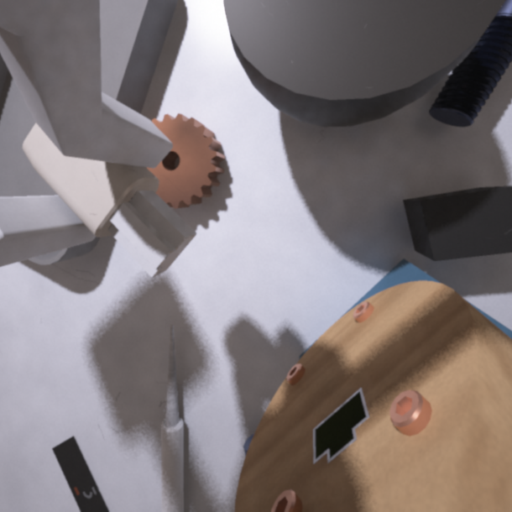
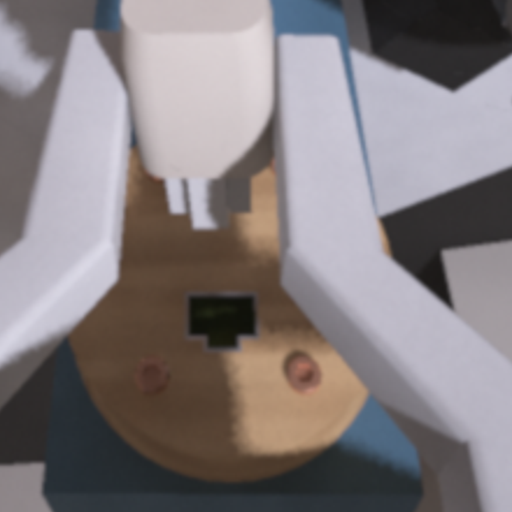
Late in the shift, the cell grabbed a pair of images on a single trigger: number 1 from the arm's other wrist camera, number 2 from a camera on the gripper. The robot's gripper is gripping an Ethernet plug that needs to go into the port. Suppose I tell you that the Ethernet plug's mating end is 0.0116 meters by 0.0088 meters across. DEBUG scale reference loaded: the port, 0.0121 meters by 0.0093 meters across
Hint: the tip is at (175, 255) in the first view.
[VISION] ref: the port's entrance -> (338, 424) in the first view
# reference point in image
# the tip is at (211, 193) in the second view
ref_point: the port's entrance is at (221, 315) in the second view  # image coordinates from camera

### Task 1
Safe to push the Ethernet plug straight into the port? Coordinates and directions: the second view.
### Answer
Not yet. Shift the Ethernet plug 1.0 mm to the right. Then guide it straight in.
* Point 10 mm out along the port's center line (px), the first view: (296, 379)
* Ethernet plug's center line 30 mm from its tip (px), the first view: (89, 167)
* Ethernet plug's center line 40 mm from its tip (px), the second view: (195, 18)
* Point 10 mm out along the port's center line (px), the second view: (221, 291)
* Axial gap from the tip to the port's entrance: 43.4 mm
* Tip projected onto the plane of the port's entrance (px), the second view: (216, 314)
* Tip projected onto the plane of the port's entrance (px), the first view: (335, 426)
